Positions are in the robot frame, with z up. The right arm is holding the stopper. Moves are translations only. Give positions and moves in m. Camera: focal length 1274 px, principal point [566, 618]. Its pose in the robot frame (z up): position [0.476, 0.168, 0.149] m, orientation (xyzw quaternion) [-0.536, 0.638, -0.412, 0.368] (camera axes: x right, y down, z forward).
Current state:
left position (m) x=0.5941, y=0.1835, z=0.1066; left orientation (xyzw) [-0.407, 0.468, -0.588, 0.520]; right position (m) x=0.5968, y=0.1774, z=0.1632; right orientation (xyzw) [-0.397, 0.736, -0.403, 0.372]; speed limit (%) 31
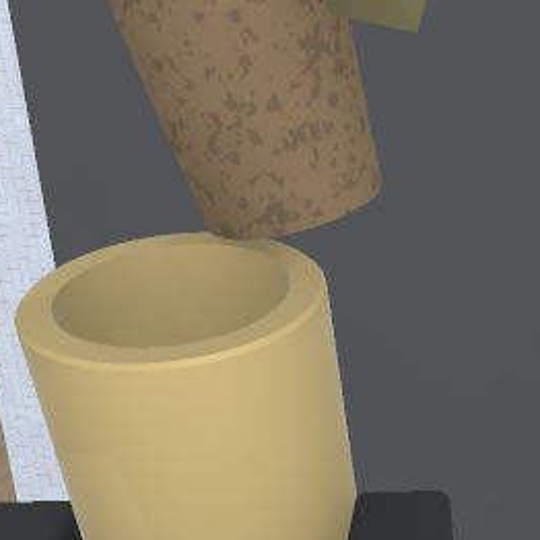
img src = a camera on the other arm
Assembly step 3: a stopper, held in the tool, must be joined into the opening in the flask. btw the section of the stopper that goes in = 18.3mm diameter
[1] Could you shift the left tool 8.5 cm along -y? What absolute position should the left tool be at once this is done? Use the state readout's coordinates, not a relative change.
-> x=0.5941, y=0.0985, z=0.1066
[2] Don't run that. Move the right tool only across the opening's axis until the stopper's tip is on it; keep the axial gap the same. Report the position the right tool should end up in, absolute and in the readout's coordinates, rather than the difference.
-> x=0.5846, y=0.1874, z=0.1592
